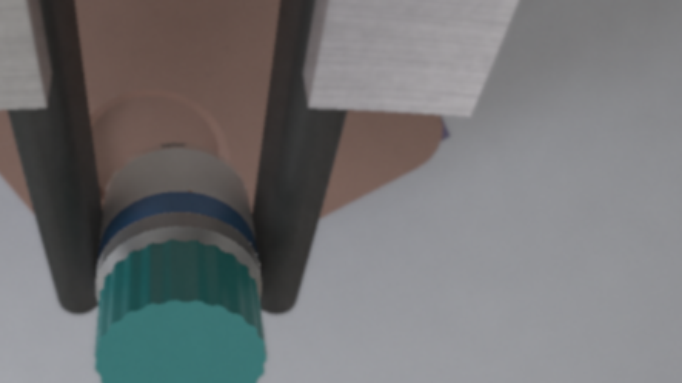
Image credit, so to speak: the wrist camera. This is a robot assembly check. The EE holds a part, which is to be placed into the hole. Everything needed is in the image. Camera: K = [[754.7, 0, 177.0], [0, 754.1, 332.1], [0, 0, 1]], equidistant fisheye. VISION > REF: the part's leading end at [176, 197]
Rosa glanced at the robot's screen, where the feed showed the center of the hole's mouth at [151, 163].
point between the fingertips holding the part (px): [177, 266]
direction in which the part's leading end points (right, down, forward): [-0.02, -0.71, 0.70]
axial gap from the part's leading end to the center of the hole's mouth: 28.2 mm
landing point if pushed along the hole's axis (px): [176, 133]

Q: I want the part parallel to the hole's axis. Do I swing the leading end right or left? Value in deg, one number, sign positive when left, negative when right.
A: -1

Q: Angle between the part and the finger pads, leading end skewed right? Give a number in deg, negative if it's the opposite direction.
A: -1

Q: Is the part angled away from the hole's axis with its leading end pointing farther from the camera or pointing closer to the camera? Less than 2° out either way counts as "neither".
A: closer

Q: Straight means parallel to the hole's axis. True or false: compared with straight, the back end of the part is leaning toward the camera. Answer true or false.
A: false

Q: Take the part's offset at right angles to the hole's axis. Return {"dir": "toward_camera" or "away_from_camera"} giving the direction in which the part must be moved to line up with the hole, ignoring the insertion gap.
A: {"dir": "away_from_camera"}

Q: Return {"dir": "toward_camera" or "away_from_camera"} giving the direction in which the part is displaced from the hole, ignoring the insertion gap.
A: {"dir": "toward_camera"}
